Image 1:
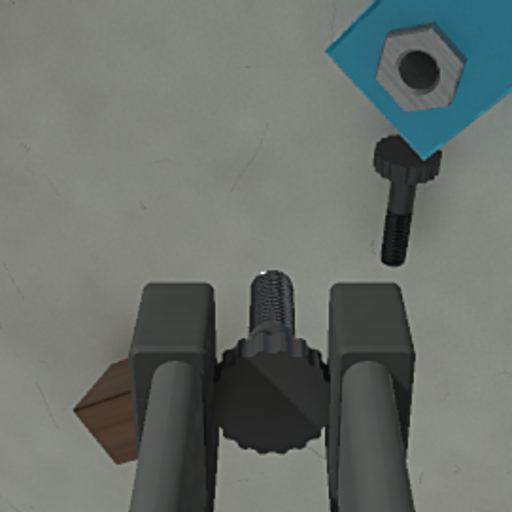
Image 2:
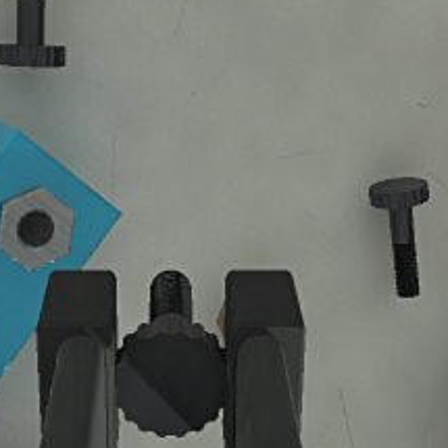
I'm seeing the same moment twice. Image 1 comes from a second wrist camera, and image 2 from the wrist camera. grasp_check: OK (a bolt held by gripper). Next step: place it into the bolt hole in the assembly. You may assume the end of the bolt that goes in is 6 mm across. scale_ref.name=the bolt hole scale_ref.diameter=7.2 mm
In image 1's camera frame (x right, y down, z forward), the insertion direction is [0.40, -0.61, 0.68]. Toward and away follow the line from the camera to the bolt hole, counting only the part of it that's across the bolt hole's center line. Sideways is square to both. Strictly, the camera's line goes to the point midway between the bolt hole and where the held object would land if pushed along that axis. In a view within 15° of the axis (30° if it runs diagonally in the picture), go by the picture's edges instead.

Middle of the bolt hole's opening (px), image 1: (417, 72)
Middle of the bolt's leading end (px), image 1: (272, 288)
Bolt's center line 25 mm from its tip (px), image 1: (272, 387)
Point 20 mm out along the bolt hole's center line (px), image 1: (379, 122)
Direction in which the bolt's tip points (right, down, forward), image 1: [0.00, -0.54, 0.84]
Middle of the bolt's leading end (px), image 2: (170, 287)
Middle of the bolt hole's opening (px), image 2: (37, 230)
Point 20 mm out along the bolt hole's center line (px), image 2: (71, 251)
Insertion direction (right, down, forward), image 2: [-0.40, -0.22, 0.89]
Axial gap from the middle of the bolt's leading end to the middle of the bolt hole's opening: 63.5 mm
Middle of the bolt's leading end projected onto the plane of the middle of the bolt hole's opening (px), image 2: (36, 209)
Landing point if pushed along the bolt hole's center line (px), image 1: (415, 93)

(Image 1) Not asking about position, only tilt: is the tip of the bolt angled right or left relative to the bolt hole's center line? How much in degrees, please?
Left, 24°

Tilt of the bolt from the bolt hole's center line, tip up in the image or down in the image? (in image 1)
Down

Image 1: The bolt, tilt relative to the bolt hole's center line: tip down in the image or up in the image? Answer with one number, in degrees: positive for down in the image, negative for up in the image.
9

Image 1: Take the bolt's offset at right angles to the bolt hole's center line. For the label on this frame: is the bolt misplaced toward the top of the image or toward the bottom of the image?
Bottom
